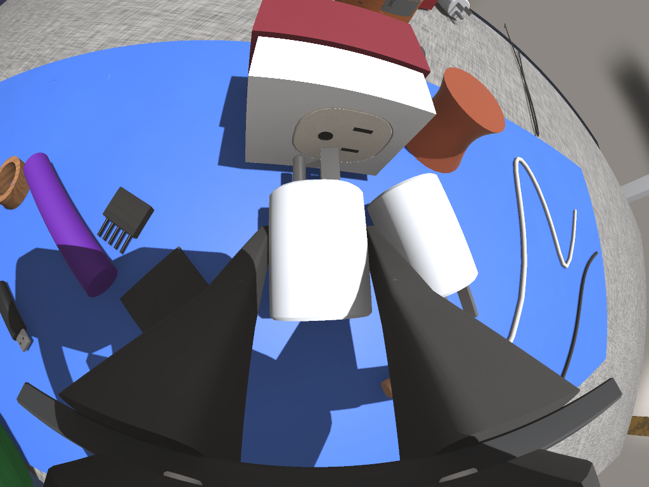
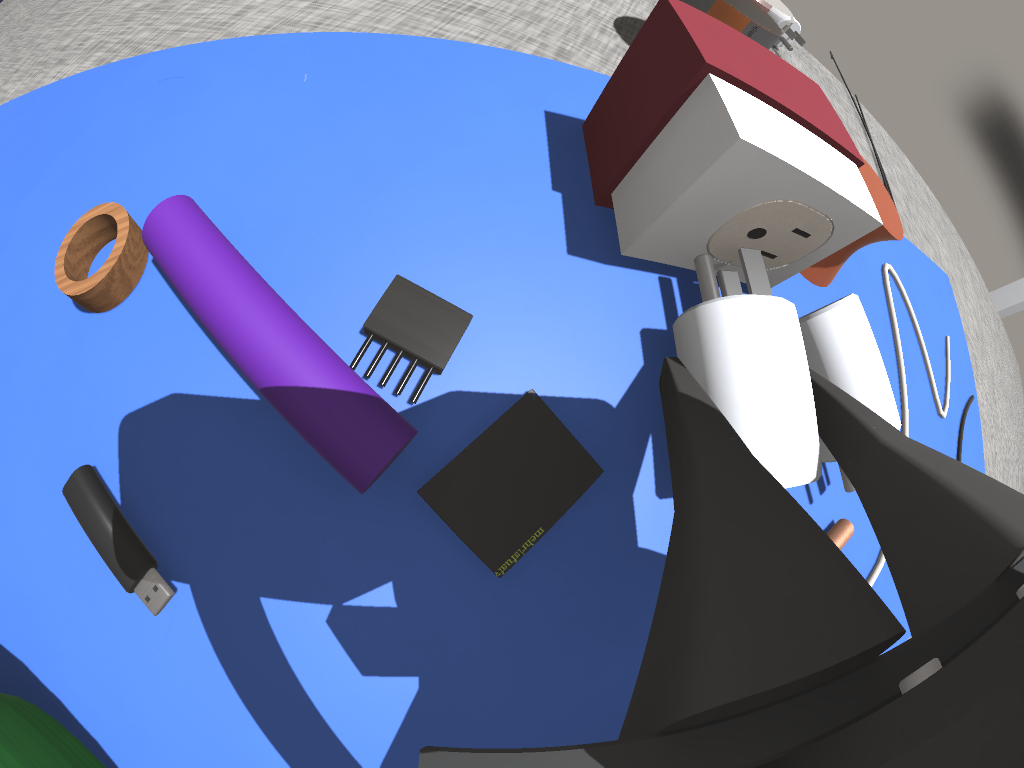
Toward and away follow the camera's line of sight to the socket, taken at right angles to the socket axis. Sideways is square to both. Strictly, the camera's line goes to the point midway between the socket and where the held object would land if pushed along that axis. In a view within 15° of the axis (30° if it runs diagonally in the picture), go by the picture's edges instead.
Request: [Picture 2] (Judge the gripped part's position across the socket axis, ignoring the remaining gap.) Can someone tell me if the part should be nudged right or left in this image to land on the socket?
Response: It should be nudged right.
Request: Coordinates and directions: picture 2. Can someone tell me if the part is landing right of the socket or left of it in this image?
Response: It's landing left of it.
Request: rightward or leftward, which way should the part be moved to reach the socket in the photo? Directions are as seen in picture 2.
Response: rightward
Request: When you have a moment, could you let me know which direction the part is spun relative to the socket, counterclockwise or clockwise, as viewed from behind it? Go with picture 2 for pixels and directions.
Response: Counterclockwise
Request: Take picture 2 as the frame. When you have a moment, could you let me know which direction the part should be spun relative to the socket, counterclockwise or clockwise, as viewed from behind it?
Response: Clockwise
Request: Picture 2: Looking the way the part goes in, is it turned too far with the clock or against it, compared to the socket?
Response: Against it
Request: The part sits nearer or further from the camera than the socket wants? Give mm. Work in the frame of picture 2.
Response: Further, 3.5 mm.
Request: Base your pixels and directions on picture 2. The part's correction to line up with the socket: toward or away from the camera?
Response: Toward
